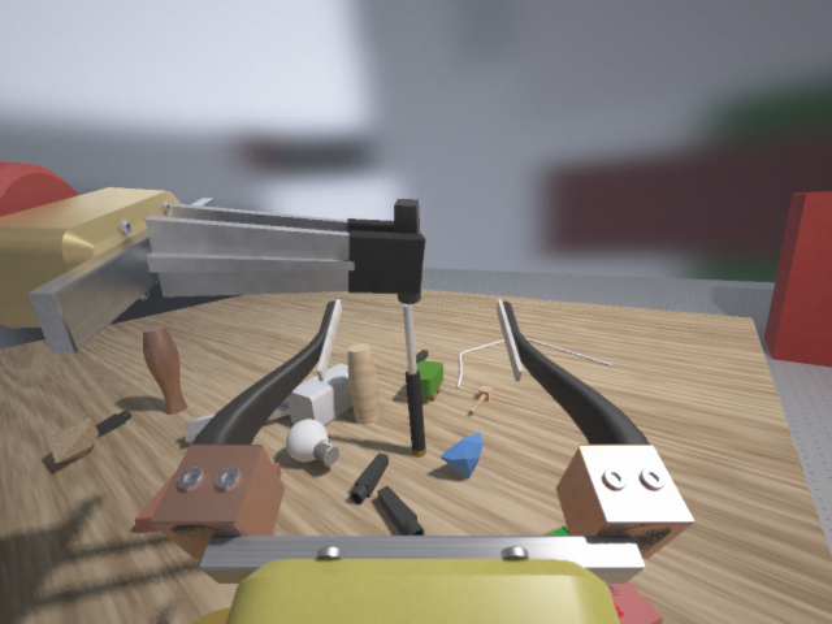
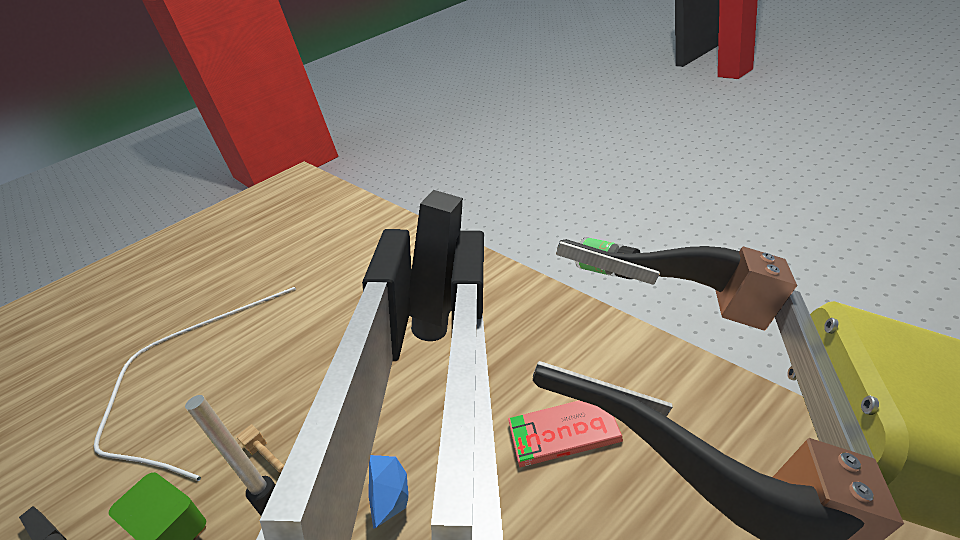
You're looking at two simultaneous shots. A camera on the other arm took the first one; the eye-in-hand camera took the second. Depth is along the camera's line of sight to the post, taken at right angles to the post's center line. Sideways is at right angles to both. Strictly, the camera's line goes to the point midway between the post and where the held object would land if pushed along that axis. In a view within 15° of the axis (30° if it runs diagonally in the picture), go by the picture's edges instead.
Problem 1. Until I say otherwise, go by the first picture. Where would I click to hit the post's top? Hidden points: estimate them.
[407, 305]
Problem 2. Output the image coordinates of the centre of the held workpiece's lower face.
[409, 298]
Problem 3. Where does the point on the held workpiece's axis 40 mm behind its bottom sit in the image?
[407, 222]
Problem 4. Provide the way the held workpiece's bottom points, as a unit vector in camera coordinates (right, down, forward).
[0.01, 0.82, 0.57]
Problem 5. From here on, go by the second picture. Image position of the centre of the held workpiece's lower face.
[429, 329]
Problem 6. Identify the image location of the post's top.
[194, 402]
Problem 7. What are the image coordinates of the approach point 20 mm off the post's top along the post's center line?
[169, 368]
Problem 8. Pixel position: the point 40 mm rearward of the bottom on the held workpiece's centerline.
[439, 227]
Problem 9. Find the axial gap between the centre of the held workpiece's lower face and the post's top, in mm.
31.6 mm
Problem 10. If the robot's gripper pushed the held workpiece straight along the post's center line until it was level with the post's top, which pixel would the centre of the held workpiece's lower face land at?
[451, 393]
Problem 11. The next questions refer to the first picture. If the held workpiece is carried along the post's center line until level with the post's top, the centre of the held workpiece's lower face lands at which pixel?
[413, 356]
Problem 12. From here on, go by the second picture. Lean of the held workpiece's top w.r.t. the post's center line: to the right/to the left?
Right
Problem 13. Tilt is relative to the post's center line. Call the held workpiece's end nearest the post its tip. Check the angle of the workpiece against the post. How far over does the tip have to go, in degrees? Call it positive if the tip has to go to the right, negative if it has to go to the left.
+16°
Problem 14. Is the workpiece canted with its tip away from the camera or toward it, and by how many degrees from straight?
Tip away from the camera, 11°
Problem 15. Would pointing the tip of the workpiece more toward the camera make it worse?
No
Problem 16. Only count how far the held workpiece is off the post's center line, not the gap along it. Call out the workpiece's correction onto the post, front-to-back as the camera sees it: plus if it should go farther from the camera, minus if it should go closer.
+73.6 mm
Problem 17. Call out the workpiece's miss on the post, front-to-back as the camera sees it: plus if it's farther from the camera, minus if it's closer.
-73.6 mm
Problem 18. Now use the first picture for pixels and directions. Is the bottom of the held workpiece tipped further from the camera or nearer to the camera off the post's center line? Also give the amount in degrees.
Further, 19°
